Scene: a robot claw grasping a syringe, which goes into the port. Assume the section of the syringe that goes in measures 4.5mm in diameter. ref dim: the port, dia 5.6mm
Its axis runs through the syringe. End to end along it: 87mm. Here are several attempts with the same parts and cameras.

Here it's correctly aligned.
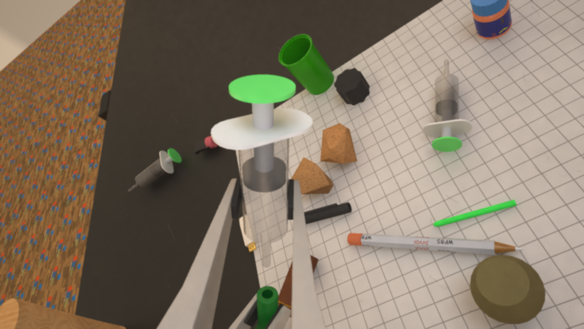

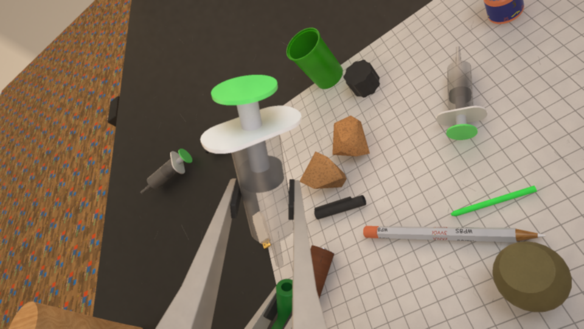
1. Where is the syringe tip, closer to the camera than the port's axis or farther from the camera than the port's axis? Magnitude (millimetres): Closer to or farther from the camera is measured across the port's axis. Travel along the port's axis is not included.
0.4 mm farther

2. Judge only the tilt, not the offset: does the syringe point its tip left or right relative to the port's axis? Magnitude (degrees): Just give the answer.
6° right

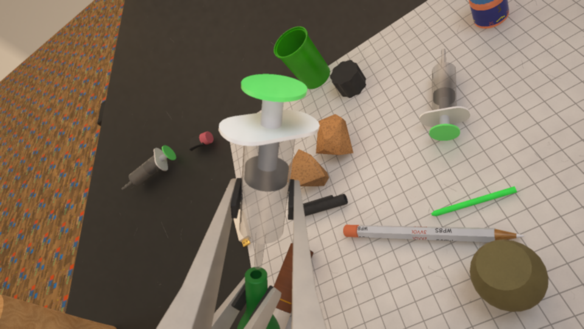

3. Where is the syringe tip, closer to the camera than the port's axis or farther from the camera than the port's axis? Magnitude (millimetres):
0.1 mm closer

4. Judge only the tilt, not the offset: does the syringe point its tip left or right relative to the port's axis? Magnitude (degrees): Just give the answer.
5° left

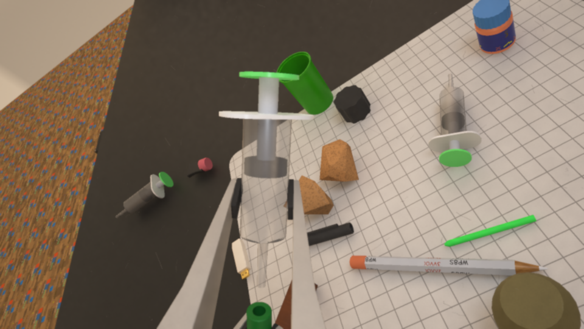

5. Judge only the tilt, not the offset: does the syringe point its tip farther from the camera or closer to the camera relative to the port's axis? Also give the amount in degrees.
16° closer

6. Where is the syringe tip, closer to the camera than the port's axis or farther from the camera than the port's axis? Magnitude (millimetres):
6.0 mm farther

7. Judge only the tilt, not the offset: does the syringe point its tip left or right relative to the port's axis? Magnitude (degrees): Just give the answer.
3° left

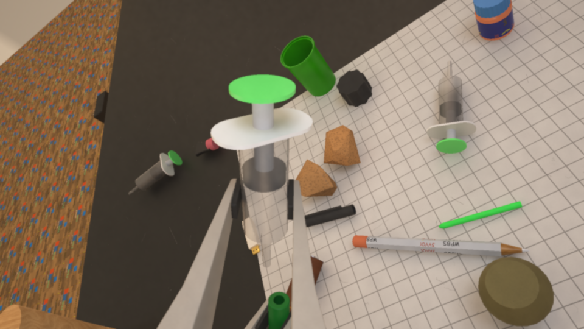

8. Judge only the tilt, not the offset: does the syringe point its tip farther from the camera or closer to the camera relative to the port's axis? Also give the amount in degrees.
0°

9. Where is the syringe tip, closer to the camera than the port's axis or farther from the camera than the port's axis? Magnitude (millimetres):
2.7 mm farther

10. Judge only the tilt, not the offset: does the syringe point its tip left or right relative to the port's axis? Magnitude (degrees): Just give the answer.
0°

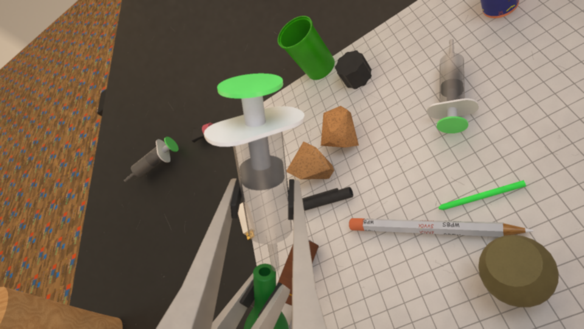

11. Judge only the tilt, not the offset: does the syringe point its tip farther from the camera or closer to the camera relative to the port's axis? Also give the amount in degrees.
4° closer

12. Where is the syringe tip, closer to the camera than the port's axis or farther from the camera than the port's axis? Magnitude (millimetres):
0.7 mm closer

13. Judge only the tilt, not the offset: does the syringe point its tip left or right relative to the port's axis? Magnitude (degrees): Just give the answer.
6° right

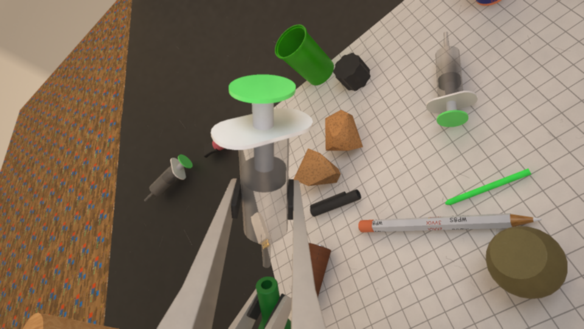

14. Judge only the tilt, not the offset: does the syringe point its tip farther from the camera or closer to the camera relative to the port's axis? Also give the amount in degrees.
1° farther

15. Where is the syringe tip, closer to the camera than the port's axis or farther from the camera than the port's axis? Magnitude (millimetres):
0.7 mm farther

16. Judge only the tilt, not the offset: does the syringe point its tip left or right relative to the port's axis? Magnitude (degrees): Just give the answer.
6° left

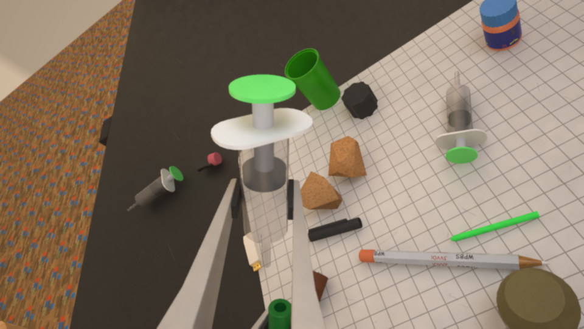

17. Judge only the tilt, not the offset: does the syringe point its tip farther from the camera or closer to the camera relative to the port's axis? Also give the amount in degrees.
4° farther

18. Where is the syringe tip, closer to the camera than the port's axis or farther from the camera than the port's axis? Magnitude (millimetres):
14.3 mm farther

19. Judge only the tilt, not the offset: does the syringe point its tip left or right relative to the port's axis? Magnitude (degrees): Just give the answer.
0°
